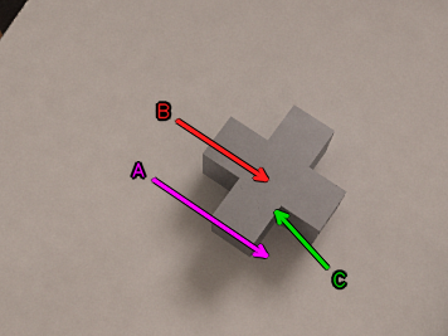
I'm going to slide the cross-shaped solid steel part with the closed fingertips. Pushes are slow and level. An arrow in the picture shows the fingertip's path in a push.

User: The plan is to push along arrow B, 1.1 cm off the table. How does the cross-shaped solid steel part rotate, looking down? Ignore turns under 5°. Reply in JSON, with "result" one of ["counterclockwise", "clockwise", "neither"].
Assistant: {"result": "neither"}
